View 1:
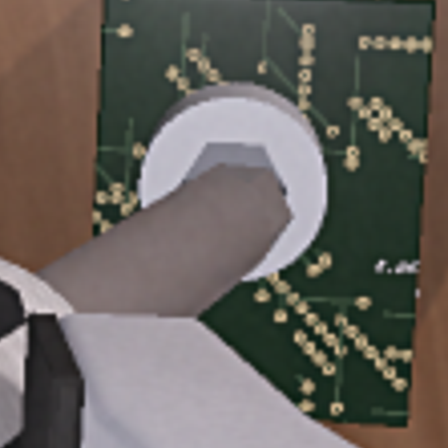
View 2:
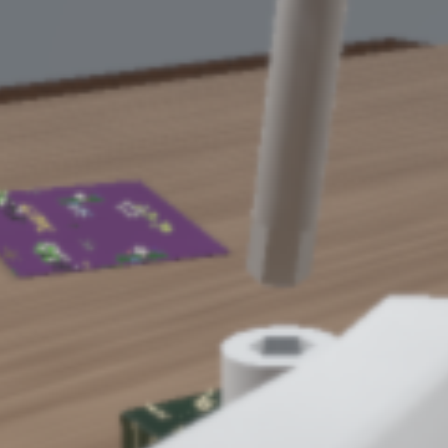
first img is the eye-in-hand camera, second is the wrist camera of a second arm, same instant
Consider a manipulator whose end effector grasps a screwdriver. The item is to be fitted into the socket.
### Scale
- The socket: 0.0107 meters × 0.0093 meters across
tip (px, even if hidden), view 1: (243, 210)
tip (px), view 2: (278, 275)
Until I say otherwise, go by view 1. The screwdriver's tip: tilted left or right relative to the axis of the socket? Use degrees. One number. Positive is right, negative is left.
+13
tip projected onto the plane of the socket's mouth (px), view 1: (243, 190)
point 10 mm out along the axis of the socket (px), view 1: (232, 206)
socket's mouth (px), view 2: (281, 346)
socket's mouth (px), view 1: (232, 189)
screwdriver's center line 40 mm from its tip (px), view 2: (308, 32)
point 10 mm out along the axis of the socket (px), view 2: (281, 284)
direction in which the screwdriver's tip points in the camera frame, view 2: [-0.18, 0.90, 0.39]
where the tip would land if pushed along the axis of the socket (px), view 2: (278, 344)
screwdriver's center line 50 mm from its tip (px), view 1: (91, 316)
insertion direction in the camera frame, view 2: [-0.04, 0.97, 0.24]
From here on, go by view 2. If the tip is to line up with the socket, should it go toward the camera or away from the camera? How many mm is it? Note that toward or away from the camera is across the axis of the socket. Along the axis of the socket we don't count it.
toward, 0.9 mm
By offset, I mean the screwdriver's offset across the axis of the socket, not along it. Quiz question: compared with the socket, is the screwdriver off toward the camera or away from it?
Away from it
